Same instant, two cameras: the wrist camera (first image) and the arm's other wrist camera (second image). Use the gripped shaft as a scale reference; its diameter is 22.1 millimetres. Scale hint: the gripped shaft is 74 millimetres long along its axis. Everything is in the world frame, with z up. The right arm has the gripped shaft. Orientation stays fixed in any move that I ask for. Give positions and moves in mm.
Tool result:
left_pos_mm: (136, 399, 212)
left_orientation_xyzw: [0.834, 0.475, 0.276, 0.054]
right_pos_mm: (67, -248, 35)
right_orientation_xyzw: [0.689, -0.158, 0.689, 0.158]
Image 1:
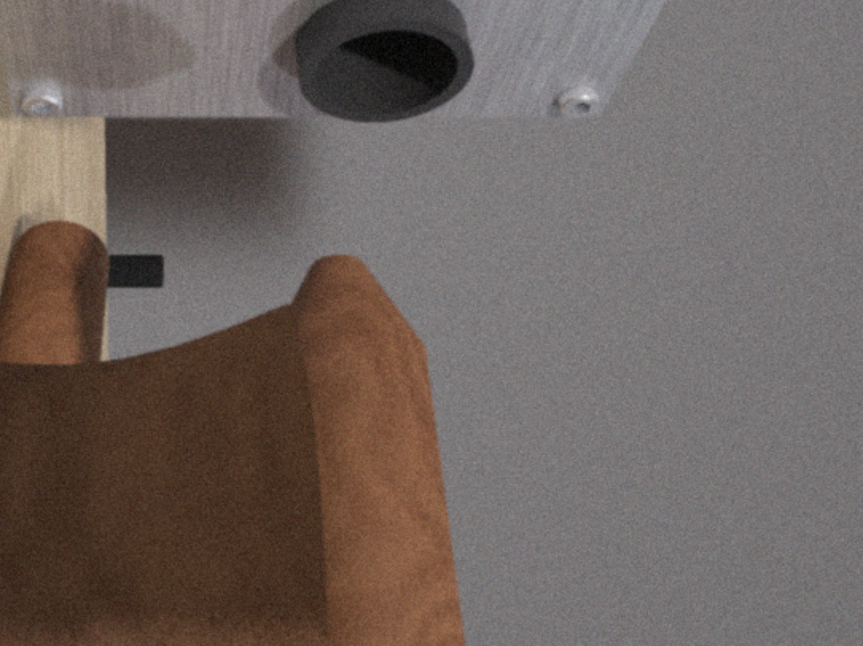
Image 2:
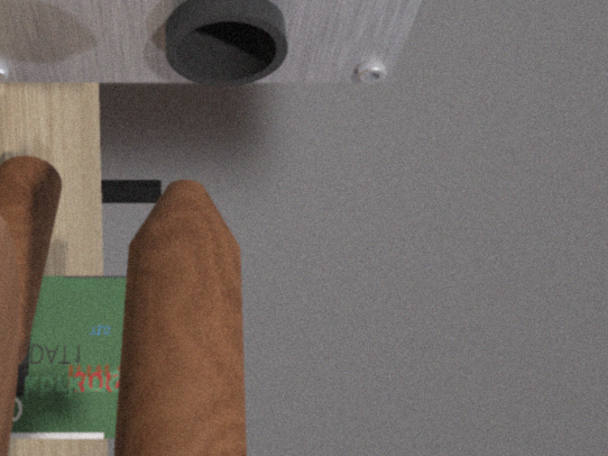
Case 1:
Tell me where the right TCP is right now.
(67, -248, 35)

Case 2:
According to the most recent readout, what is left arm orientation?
[0.834, 0.475, 0.276, 0.054]
